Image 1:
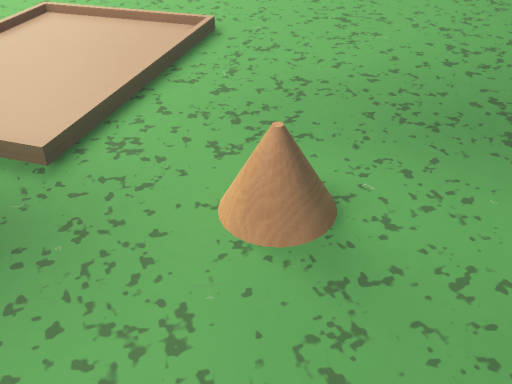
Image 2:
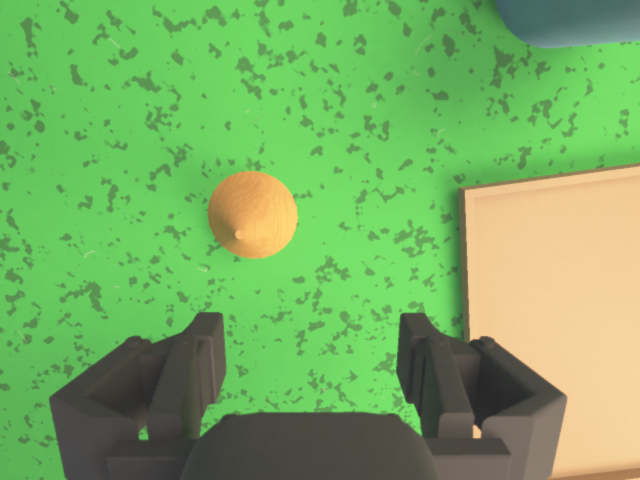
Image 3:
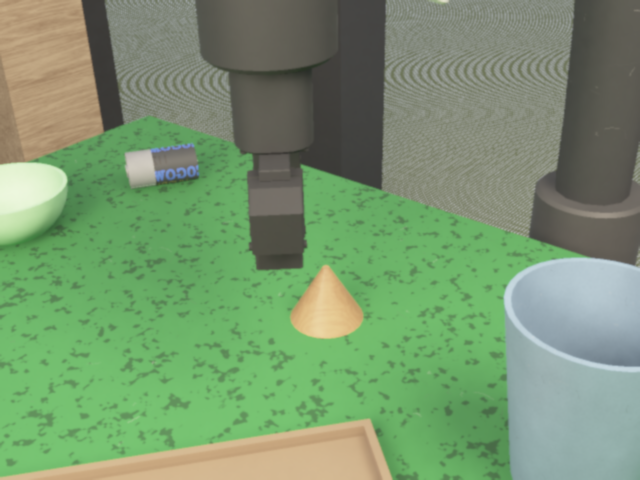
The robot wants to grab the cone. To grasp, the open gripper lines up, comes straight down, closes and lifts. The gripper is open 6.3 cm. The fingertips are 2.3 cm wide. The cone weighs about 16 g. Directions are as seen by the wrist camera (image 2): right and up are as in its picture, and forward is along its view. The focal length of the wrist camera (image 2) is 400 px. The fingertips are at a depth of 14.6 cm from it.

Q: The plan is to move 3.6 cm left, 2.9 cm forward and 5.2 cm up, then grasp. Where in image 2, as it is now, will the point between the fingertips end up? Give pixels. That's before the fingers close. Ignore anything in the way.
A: [230, 208]

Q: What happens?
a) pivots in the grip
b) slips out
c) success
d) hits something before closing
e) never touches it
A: e
